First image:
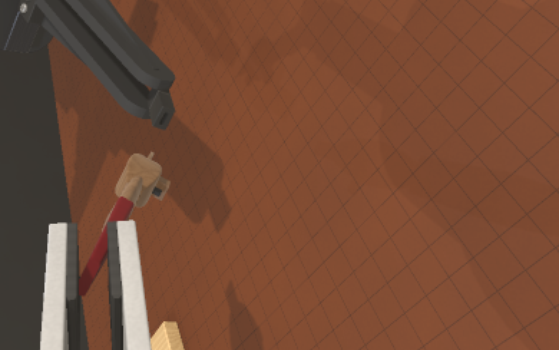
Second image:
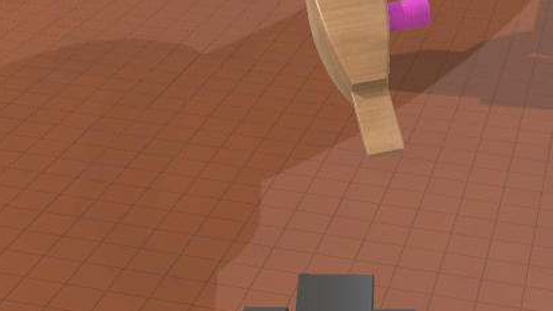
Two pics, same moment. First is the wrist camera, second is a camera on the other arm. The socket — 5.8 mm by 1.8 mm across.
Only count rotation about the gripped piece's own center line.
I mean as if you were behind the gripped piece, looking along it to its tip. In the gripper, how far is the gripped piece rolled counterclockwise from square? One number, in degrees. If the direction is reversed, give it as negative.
-27.5
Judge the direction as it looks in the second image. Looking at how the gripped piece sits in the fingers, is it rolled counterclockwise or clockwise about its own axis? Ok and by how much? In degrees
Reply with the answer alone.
counterclockwise, 27.5°
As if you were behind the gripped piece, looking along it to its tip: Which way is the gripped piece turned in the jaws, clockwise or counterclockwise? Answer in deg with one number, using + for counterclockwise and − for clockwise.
-27.5
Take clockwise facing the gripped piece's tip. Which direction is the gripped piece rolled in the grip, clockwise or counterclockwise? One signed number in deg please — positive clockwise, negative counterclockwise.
-27.5
